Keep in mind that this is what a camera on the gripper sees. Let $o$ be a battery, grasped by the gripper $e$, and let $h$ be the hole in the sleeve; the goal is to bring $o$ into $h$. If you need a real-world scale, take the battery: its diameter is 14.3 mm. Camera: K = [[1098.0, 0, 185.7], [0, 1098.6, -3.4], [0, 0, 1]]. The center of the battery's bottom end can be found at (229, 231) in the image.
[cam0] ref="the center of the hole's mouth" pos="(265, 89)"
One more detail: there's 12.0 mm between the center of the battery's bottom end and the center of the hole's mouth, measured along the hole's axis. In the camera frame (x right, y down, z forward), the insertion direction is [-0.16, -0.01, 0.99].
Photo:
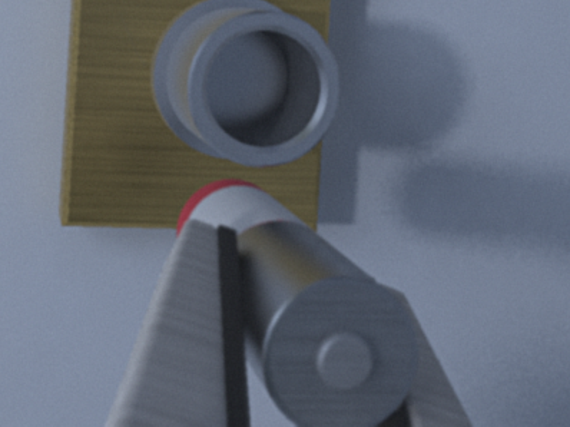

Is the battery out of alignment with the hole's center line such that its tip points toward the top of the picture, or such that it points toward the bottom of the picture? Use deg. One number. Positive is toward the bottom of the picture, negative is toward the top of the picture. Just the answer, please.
0
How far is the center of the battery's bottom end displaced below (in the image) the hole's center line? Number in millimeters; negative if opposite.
18
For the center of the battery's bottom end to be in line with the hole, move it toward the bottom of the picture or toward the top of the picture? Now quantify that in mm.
up, 18 mm
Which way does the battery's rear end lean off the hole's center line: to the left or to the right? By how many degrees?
0 degrees
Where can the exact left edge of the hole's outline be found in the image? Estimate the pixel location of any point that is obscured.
(207, 90)
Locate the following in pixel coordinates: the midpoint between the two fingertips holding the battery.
(284, 274)
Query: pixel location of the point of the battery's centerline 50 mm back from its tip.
(342, 358)
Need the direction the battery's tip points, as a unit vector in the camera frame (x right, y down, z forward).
[-0.16, -0.01, 0.99]
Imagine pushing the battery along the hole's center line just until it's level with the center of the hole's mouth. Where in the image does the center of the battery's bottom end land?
(212, 213)
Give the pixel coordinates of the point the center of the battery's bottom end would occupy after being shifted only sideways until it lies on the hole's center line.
(286, 97)
